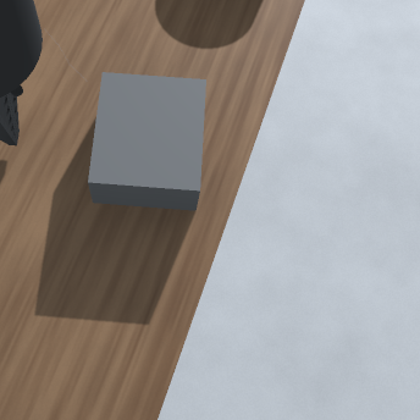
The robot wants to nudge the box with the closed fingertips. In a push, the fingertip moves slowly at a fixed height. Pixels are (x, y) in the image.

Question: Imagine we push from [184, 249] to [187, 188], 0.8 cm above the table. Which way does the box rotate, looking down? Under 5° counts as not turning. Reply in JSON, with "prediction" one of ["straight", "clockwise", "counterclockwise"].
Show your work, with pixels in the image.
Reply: In the image, it goes mostly up.
The center of mass is at [149, 141]. Projected to the push's height, it's at [149, 146].
The push's line passes right of the center of mass.
Pushing up, right of the center of mass, turns it counterclockwise.
Answer: {"prediction": "counterclockwise"}
